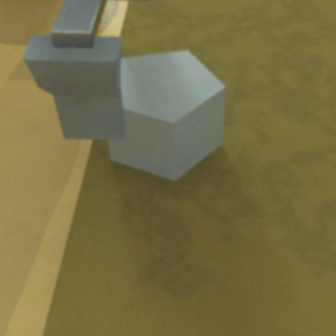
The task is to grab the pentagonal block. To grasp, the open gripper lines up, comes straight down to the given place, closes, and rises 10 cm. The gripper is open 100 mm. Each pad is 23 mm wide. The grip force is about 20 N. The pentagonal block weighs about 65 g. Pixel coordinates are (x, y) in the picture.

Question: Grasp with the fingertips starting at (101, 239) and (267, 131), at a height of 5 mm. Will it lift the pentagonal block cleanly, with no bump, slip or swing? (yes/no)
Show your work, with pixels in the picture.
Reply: Way in: clear.
The fingers overlap it by 31 mm from their tips.
They only catch its edge, so the first finger pushes it aside.
Answer: no
